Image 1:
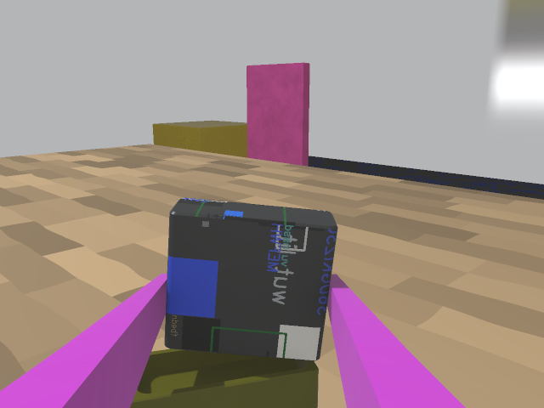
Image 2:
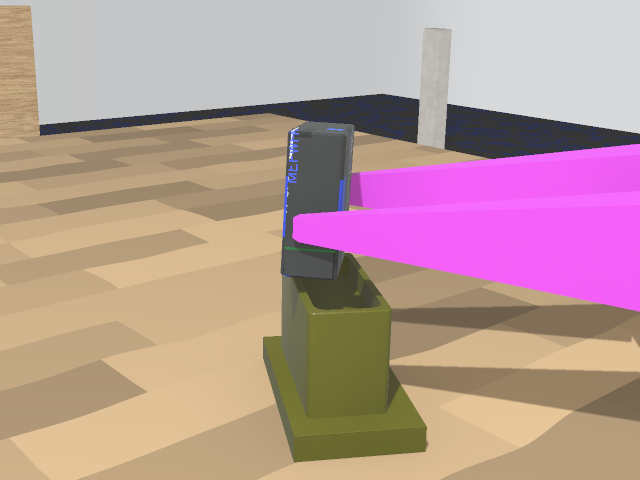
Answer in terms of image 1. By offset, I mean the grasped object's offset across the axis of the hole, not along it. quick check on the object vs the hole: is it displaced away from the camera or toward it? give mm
away from the camera, 6 mm

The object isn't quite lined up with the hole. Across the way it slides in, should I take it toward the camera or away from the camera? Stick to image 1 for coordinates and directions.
toward

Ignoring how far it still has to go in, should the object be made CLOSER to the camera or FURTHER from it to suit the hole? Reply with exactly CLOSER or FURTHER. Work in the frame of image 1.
CLOSER

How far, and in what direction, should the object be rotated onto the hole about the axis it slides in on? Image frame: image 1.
16 degrees counterclockwise

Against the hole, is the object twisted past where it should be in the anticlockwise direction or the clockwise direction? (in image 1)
clockwise

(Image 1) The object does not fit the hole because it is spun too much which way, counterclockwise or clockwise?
clockwise

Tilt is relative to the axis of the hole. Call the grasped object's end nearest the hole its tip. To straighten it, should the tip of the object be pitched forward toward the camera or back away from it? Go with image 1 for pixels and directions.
The tip should be pitched forward toward the camera.

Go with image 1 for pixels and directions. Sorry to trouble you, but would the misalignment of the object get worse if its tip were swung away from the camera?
Yes

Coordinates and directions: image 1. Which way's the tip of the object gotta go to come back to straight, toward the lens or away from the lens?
Toward

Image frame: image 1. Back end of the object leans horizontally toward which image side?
Right

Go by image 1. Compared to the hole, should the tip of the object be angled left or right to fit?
Right.

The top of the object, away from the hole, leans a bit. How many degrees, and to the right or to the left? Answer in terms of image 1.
5° to the right

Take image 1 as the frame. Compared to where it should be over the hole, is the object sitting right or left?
right
